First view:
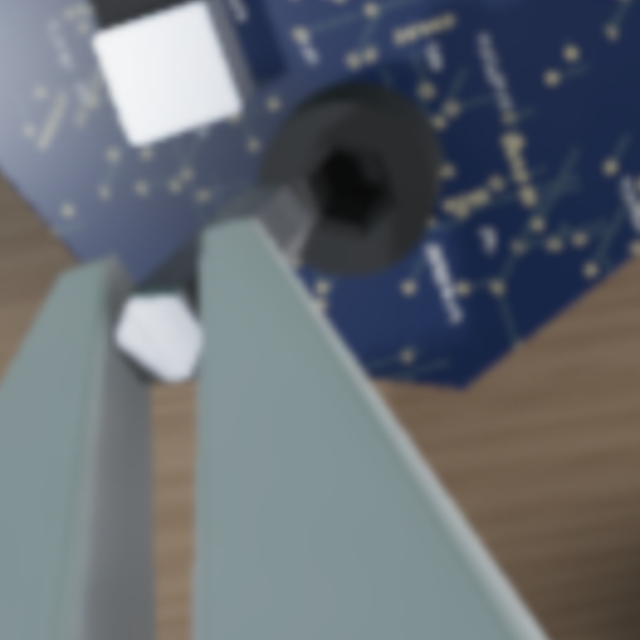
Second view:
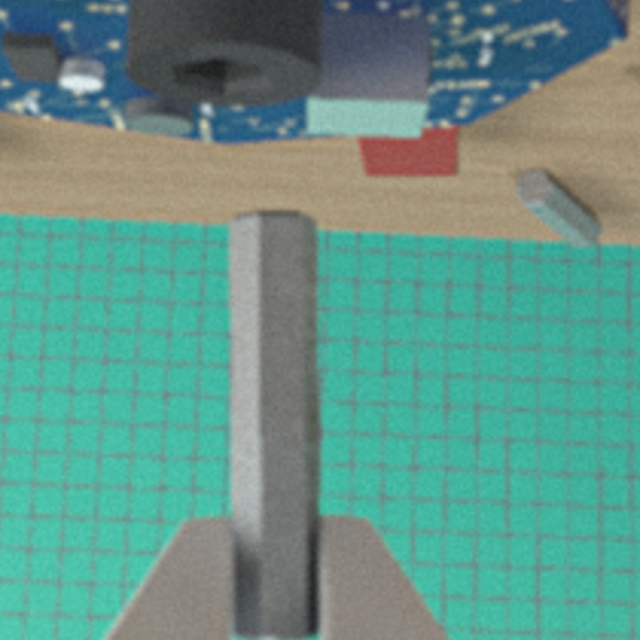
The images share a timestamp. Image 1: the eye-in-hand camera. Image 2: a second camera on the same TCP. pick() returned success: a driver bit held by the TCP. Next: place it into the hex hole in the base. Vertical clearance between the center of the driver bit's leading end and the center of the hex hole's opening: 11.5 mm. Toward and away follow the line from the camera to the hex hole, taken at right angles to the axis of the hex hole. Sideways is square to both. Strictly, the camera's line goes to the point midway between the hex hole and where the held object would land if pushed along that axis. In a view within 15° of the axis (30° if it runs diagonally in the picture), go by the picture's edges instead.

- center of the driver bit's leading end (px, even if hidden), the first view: (271, 221)
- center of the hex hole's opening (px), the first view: (346, 190)
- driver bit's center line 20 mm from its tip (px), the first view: (213, 282)
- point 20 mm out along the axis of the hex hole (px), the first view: (316, 255)
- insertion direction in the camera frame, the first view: [0.21, -0.14, 0.97]
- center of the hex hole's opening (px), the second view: (223, 76)
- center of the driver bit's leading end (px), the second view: (274, 216)
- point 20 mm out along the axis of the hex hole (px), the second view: (212, 310)
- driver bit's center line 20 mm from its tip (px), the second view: (275, 456)
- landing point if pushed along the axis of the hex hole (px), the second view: (279, 85)
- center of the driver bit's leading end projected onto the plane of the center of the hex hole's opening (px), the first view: (291, 186)

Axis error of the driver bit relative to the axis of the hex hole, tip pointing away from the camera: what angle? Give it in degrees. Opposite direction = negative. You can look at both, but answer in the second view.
-3.7

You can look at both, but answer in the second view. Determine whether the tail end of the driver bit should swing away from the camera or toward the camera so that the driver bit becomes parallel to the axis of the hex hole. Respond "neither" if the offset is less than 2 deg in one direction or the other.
toward

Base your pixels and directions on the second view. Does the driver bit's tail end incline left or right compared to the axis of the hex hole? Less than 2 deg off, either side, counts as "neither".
right

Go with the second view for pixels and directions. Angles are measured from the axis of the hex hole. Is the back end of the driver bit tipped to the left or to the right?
right

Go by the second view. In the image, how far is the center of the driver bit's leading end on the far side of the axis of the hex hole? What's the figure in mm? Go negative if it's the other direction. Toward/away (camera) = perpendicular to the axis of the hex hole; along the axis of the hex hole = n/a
2

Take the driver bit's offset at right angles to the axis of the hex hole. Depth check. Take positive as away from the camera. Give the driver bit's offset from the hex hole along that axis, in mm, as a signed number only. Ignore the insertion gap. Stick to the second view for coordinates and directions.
+2

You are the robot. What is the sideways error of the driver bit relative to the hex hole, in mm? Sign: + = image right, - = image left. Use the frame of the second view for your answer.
+5 mm

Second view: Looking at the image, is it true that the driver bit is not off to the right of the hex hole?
No

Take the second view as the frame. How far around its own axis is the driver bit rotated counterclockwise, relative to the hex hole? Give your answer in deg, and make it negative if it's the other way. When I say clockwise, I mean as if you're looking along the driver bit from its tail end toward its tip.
19.5

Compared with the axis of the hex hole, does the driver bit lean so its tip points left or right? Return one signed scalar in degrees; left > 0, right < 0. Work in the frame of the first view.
-4.4

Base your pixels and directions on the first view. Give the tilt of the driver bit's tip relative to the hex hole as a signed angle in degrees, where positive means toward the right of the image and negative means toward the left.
+4.4°
